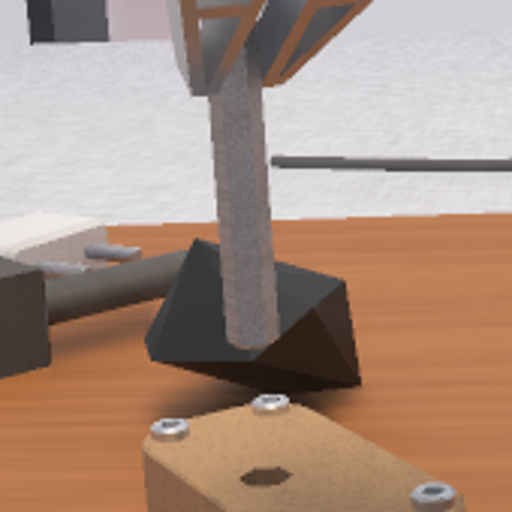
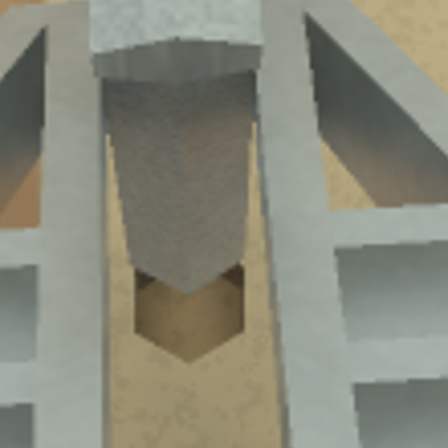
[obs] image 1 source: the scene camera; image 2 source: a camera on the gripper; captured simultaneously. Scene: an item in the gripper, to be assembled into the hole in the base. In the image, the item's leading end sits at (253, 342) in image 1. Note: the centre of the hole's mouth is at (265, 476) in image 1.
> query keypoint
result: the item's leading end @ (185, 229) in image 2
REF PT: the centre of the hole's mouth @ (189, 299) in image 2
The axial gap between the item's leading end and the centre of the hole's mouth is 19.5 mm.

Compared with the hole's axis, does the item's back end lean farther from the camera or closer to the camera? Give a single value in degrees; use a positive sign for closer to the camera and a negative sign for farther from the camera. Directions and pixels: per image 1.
0.0
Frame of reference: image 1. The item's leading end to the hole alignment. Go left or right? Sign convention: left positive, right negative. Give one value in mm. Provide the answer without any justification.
-0.3
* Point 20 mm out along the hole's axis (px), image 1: (255, 340)
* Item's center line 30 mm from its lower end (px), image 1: (237, 128)
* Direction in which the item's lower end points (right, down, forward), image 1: [0.05, 0.98, 0.19]
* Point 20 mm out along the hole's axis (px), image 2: (186, 239)
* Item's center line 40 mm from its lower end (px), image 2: (176, 53)
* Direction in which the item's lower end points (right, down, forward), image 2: [-0.03, 0.37, 0.93]
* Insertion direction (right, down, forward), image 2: [-0.03, 0.37, 0.93]
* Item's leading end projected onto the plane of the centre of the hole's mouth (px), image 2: (188, 288)
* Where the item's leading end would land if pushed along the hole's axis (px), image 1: (263, 475)
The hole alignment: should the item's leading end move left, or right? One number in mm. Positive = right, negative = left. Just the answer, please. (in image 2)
0.0
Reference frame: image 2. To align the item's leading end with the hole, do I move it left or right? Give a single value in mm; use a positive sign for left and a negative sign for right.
0.0
